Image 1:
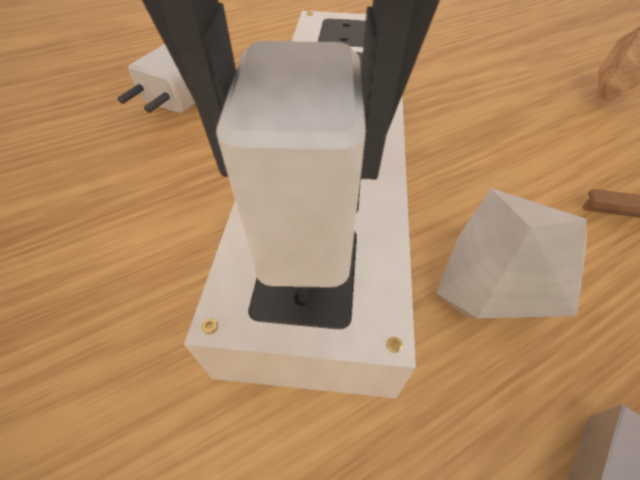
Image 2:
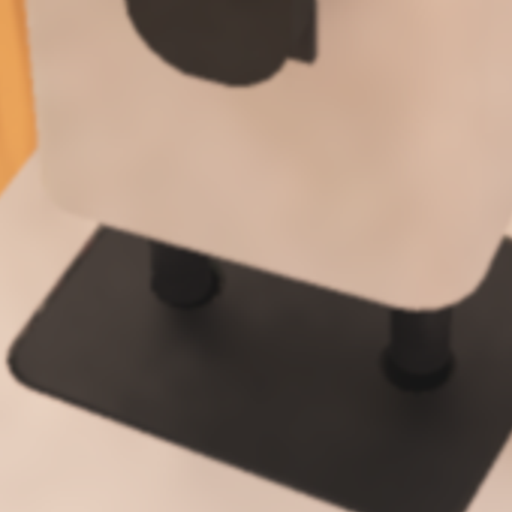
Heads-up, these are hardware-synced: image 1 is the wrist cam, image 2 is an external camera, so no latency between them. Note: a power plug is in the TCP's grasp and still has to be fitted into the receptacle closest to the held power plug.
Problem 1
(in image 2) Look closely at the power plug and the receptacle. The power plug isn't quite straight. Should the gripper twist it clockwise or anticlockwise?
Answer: clockwise
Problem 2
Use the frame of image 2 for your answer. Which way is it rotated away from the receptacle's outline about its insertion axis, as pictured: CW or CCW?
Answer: CCW
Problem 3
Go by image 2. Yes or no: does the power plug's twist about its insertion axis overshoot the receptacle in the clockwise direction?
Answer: No
